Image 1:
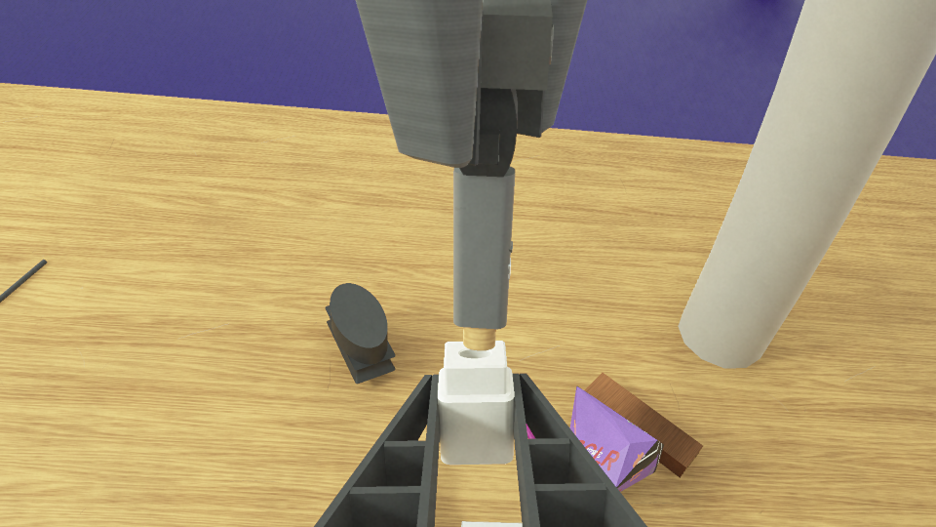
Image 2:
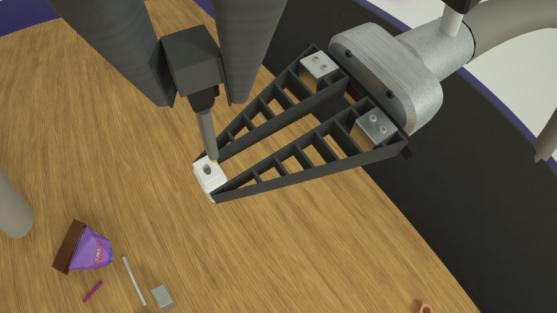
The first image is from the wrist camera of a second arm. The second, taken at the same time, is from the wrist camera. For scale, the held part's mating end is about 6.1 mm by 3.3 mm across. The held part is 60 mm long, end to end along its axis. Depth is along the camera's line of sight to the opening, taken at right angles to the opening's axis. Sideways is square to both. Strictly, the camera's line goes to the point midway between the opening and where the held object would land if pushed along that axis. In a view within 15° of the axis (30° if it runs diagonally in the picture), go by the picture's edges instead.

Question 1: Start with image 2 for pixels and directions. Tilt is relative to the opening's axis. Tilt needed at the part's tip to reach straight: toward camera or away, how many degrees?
Away, 2°
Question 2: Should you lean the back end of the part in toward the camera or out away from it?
toward
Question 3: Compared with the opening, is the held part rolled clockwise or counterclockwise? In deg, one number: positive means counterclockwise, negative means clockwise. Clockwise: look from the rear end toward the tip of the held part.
-5
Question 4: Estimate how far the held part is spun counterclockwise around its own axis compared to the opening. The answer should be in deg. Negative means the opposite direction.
-5
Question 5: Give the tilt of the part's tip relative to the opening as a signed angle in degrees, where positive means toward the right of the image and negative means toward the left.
-5°
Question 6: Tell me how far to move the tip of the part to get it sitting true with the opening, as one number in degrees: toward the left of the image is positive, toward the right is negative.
-5°
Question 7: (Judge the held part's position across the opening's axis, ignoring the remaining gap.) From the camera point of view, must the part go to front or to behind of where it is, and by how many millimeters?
To front, 1 mm
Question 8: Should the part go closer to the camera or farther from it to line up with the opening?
Closer
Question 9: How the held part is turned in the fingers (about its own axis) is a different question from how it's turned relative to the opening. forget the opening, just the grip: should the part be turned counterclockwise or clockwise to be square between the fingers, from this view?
clockwise
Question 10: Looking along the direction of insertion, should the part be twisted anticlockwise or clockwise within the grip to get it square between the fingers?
clockwise
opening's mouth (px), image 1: (475, 352)
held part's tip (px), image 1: (479, 345)
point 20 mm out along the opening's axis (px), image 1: (473, 262)
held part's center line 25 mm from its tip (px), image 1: (482, 228)
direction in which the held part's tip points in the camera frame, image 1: [-0.02, 0.85, 0.53]
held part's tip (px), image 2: (212, 157)
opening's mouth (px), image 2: (206, 168)
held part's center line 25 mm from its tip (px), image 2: (205, 123)
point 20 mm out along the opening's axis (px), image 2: (195, 148)
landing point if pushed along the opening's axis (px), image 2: (214, 162)
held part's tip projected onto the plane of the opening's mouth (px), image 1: (479, 366)
